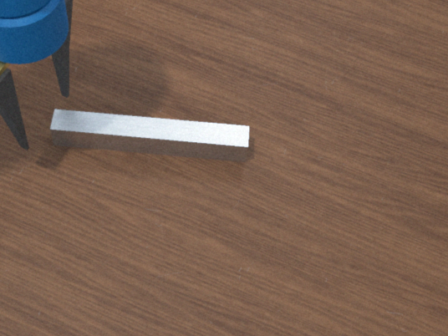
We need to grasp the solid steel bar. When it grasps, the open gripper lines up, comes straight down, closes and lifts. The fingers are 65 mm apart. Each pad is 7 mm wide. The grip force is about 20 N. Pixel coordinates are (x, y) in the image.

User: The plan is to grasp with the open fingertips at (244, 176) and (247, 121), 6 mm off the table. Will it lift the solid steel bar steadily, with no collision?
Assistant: No
